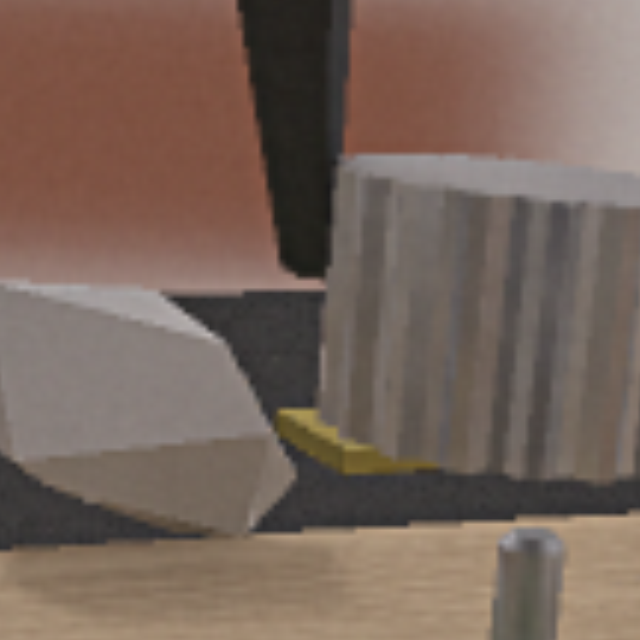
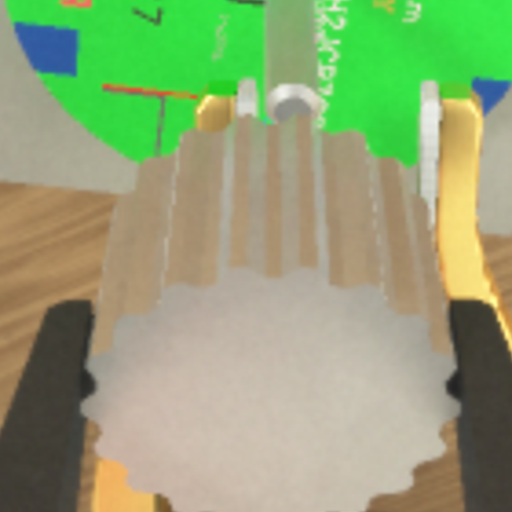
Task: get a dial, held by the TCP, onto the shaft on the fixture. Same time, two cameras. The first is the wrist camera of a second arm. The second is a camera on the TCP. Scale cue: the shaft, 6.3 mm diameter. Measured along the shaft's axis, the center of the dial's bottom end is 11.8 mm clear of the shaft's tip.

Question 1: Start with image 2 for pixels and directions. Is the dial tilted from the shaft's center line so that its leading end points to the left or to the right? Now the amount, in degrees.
0 degrees
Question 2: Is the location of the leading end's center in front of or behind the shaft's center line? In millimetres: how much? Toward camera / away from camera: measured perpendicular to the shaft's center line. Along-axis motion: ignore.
Behind, 9 mm
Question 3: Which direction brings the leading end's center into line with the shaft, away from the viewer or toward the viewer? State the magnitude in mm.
Toward, 9 mm
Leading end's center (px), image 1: x=513, y=427
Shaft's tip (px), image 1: x=534, y=532
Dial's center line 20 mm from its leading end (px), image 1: x=536, y=197
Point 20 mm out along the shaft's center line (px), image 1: x=556, y=320
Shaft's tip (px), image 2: x=293, y=112
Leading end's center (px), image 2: x=271, y=244
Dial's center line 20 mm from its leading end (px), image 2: x=271, y=394
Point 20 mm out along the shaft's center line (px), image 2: x=296, y=233
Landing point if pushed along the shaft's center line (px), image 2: x=271, y=174
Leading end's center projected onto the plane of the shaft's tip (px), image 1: x=500, y=557
